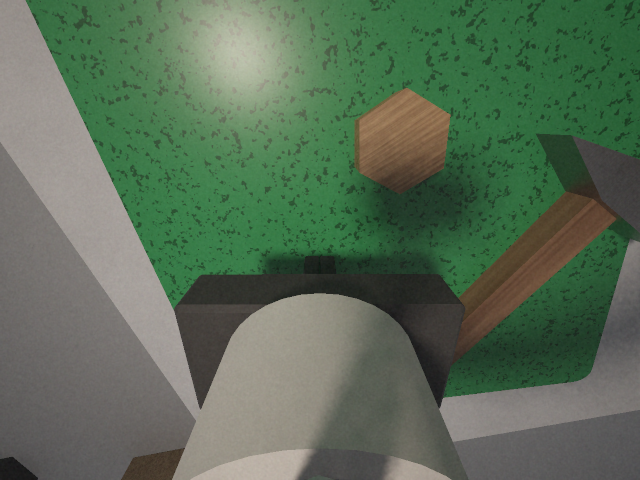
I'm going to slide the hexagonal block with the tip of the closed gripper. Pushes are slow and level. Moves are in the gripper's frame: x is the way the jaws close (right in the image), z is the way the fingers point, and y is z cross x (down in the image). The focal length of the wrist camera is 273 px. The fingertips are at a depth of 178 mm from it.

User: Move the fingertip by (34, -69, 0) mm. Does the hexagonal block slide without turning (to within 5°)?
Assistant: Yes

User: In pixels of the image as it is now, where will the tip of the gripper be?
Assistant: (381, 164)

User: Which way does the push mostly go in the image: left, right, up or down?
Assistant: up

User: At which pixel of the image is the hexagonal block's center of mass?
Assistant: (397, 143)

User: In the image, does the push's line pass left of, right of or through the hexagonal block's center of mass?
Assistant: Through it
